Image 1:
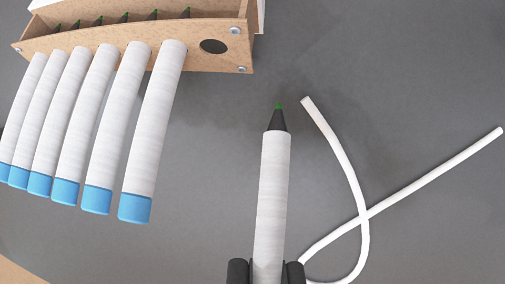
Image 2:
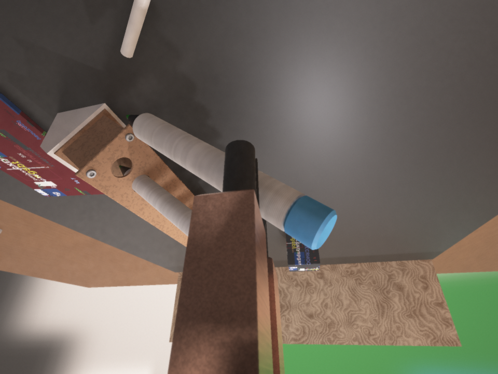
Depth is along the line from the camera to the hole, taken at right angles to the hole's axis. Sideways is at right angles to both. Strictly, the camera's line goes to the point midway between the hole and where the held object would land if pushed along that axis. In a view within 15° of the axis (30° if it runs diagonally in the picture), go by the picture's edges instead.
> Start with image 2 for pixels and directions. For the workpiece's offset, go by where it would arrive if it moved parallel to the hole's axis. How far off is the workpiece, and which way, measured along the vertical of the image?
25.1 mm toward the top

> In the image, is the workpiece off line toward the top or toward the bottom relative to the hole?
Toward the top

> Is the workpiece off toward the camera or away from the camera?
toward the camera

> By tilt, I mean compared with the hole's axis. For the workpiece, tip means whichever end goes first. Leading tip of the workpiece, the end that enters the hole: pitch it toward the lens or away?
Toward the lens

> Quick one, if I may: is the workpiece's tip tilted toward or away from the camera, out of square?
Away

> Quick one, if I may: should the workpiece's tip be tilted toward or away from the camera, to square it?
Toward
